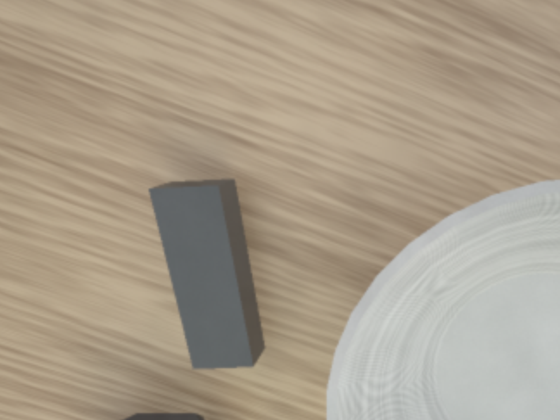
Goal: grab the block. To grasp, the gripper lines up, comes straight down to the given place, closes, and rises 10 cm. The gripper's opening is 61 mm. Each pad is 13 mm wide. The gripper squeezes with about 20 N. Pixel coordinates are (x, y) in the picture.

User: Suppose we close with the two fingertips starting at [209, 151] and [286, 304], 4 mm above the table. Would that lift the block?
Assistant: No
